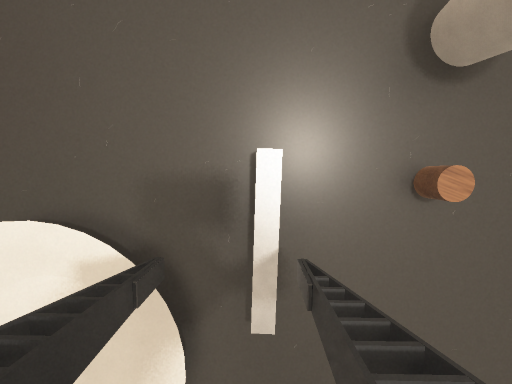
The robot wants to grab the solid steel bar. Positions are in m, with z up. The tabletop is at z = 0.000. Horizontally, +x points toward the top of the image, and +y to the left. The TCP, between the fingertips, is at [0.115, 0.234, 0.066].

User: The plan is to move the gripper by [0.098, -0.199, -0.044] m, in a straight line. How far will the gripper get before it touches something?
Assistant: All the way

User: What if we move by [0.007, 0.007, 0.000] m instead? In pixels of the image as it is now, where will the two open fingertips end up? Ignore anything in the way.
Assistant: [154, 257] and [286, 259]

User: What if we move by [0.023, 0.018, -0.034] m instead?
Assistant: [157, 220] and [266, 221]

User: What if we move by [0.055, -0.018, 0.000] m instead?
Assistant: [190, 182] and [326, 183]

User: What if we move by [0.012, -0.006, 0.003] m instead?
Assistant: [171, 251] and [307, 252]

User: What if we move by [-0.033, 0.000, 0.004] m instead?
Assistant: [164, 320] and [296, 322]

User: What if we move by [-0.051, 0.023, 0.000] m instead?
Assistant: [133, 341] and [260, 343]

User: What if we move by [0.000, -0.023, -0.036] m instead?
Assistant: [211, 249] and [318, 250]
